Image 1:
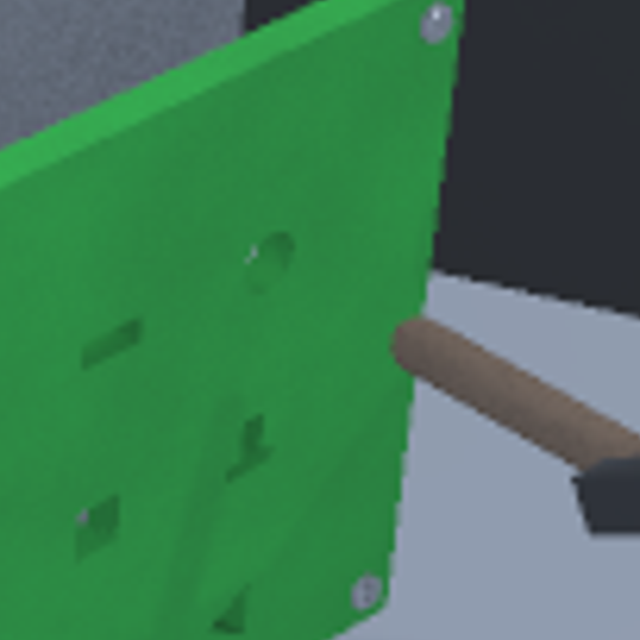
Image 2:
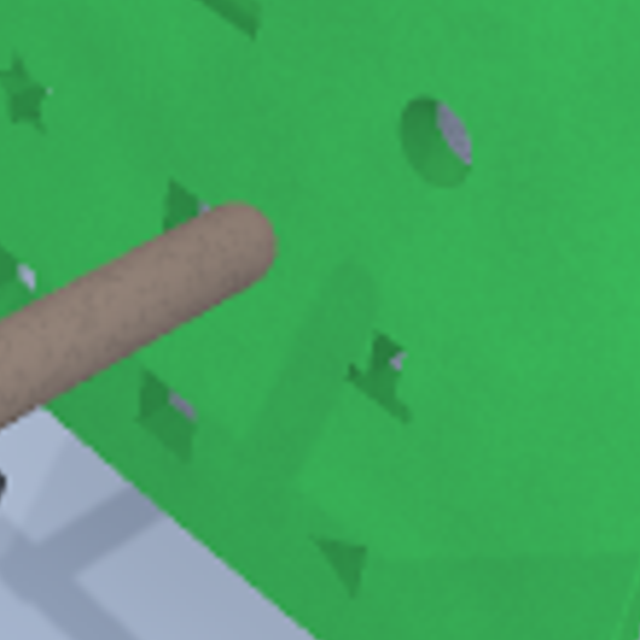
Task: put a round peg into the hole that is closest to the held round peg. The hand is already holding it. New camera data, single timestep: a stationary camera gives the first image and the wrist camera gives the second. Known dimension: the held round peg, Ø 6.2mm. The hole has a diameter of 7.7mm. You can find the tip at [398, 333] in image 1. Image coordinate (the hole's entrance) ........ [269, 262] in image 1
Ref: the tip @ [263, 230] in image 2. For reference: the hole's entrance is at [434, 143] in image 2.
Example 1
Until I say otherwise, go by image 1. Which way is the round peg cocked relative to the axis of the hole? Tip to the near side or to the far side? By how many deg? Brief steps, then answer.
If it were straight, the round peg would be seen about 59° from end-on
It's seen about 59° from end-on
Its tail end leans 59 - 59 = 0°
Answer: 0°
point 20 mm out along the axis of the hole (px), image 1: [406, 339]
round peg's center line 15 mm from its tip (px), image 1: [504, 393]
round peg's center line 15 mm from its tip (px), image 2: [108, 314]
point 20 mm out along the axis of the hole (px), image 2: [253, 239]
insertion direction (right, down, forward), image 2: [0.53, -0.45, 0.72]
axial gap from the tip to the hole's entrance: 18.9 mm
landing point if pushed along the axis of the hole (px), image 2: [434, 140]
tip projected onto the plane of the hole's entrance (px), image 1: [269, 260]
